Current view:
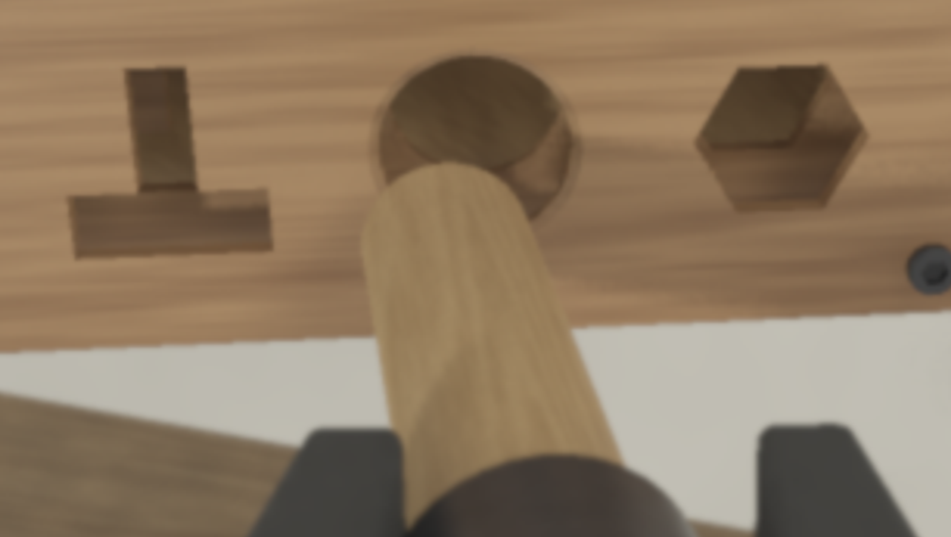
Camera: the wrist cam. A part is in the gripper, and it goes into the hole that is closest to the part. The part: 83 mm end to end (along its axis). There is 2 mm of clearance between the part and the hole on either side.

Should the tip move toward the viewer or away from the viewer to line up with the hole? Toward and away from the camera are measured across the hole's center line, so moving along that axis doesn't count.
toward

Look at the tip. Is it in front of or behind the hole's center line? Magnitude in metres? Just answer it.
behind, 0.0041 m

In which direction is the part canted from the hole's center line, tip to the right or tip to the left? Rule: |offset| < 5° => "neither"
left

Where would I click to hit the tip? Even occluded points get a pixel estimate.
(445, 241)

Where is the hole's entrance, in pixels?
(475, 151)

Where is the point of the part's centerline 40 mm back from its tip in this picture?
(506, 460)

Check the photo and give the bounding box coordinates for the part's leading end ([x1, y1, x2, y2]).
[362, 163, 527, 317]

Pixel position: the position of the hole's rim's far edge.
(473, 241)

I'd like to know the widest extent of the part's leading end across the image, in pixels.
167 px

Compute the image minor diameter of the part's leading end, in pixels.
151 px

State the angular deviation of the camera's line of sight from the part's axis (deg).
24°

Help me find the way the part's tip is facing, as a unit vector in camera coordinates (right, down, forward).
[-0.17, -0.31, 0.93]

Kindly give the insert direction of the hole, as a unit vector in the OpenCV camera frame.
[-0.05, -0.32, 0.95]

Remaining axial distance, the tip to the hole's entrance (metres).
0.0132 m

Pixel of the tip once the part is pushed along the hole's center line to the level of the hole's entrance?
(447, 189)

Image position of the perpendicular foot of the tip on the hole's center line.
(475, 200)
